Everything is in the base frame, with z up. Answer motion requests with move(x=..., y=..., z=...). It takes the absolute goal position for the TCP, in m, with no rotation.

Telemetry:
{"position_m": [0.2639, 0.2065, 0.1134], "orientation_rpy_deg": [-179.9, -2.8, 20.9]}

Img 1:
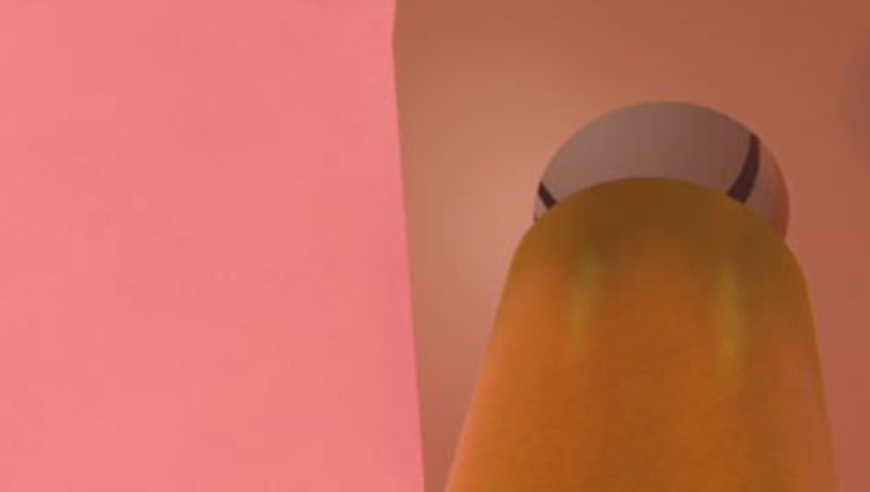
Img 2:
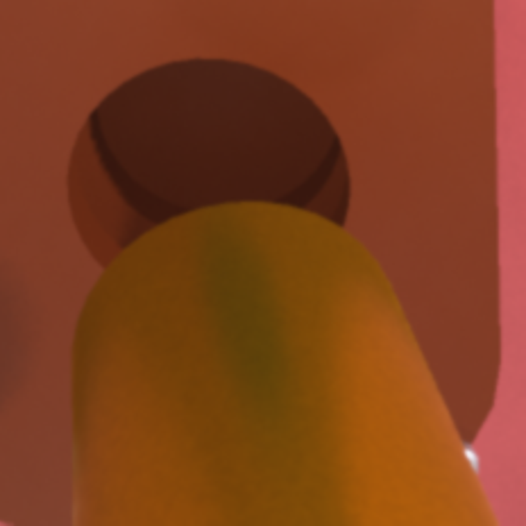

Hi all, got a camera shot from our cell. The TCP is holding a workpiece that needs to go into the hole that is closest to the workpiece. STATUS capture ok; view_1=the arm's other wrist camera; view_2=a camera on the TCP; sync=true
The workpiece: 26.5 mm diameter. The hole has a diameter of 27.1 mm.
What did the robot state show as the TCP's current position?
[0.2639, 0.2065, 0.1134]
